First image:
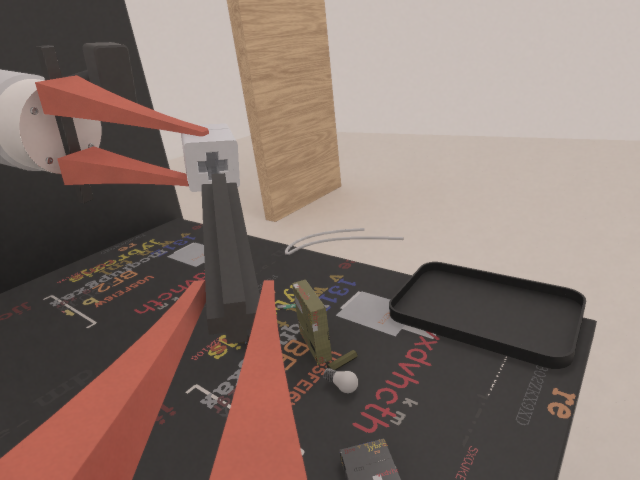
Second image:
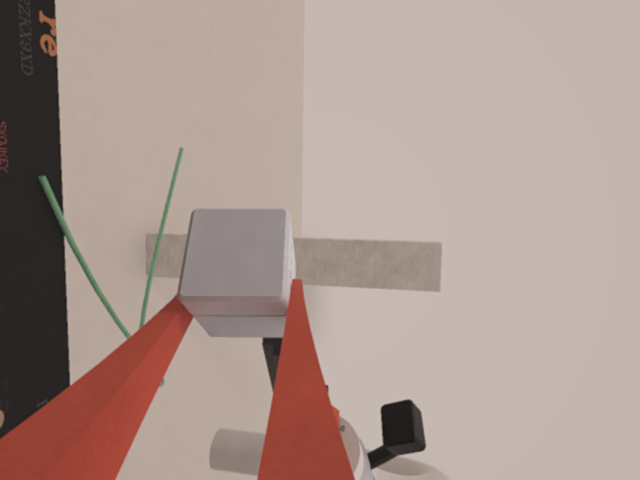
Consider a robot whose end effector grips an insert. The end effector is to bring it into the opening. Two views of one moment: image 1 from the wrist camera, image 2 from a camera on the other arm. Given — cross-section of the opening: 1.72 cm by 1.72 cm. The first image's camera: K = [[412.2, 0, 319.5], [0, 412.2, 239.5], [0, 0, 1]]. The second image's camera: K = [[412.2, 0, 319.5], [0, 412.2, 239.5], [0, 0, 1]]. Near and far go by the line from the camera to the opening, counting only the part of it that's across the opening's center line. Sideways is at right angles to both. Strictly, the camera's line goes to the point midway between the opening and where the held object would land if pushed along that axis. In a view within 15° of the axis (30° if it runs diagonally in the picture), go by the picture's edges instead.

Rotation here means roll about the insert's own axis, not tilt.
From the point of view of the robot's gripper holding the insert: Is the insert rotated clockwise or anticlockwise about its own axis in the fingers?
clockwise
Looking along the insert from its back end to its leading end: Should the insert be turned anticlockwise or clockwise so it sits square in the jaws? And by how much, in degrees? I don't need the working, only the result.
2° anticlockwise
